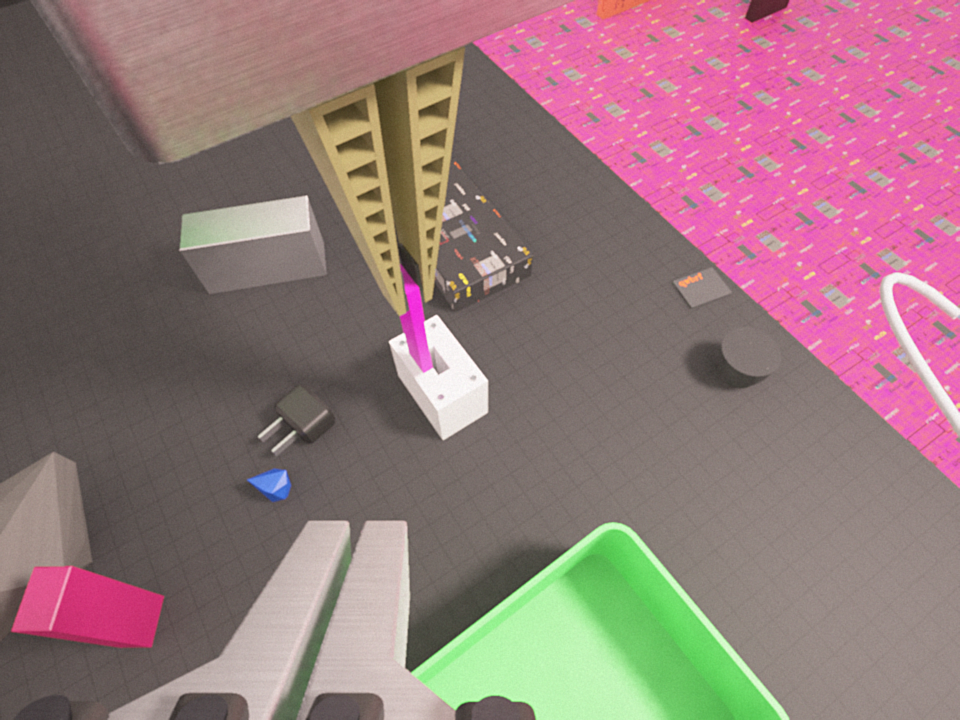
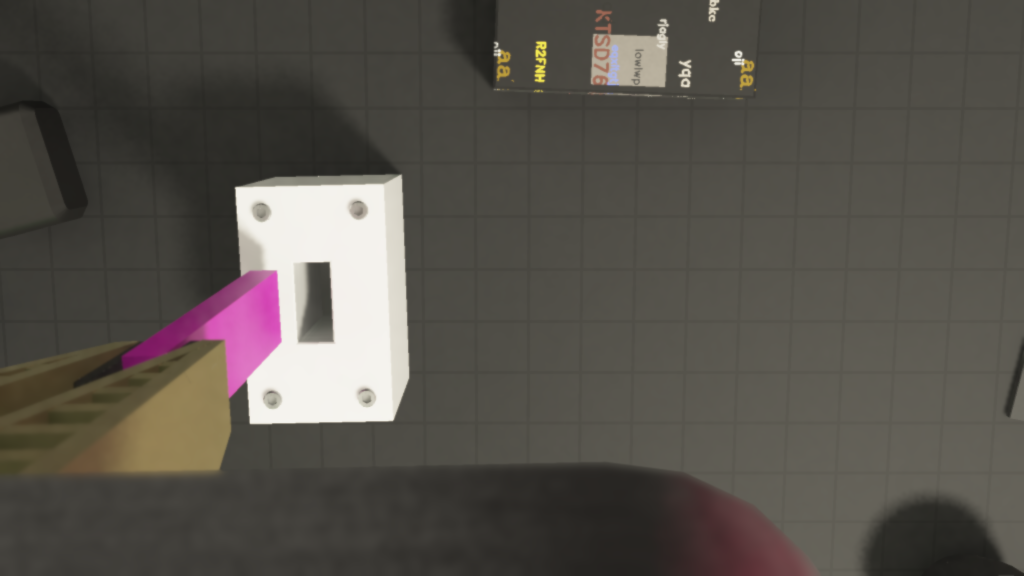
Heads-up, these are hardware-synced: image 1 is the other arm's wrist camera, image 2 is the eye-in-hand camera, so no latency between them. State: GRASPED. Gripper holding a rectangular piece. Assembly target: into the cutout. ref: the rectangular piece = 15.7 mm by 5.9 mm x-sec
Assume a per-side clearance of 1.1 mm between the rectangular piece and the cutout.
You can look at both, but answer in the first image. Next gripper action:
Move the rectangular piece 8.3 mm to the right and 2.9 mm away from the viewer. Then push it straight in.
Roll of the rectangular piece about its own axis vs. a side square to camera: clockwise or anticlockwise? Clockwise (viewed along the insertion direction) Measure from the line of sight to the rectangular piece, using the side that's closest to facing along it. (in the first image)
anticlockwise
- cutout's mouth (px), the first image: [435, 360]
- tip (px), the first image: [420, 360]
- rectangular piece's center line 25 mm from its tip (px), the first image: [415, 337]
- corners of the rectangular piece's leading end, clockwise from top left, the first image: [408, 353], [417, 347], [432, 368], [423, 374]
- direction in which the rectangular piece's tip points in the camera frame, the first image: [0.01, 0.48, 0.88]
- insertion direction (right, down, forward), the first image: [0.01, 0.51, 0.86]
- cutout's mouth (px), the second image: [313, 302]
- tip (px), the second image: [266, 306]
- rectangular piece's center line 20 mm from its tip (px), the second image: [242, 326]
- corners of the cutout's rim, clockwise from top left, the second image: [292, 262], [329, 261], [333, 342], [297, 343]
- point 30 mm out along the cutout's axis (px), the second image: [285, 329]
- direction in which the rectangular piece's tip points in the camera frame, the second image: [0.01, -0.18, 0.98]
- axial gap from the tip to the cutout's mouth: 7.0 mm
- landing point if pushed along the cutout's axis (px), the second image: [273, 301]
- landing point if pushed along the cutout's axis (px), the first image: [421, 367]
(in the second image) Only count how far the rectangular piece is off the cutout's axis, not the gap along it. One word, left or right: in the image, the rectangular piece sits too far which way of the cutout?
left
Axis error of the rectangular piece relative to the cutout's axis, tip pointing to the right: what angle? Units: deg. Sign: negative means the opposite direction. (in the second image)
1
